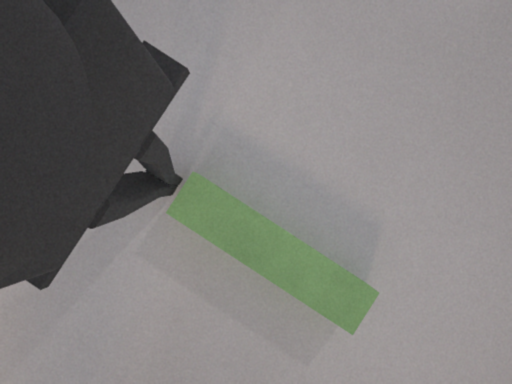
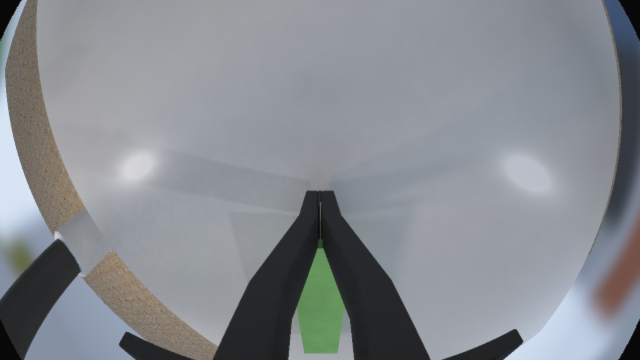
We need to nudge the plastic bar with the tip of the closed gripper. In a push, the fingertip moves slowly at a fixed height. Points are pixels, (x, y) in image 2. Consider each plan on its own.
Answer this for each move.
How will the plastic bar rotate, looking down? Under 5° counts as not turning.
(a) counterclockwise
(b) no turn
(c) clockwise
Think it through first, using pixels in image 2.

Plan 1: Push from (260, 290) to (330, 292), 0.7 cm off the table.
Center of mass: (320, 307)
Looking along the push, its line passes 1.4 cm left of the center of mass.
Pushing on the left turns it clockwise.
Answer: c

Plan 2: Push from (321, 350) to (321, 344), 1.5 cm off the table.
Center of mass: (320, 307)
The line of the push goes through the center of mass.
That leaves almost no lever to turn it.
Answer: b

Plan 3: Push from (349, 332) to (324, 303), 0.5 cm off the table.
Center of mass: (320, 307)
Looking along the push, its line passes 0.1 cm right of the center of mass.
The fingertip meets that side 65° from head-on, so it slides along it, and the force ends up left of the center of mass.
That turns it clockwise.
Answer: c

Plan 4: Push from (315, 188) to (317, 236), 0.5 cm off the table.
Center of mass: (320, 307)
The line of the push goes through the center of mass.
That leaves almost no lever to turn it.
Answer: b

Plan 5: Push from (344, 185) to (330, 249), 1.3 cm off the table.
Center of mass: (320, 307)
Looking along the push, its line passes 0.4 cm right of the center of mass.
That leaves almost no lever to turn it.
Answer: b
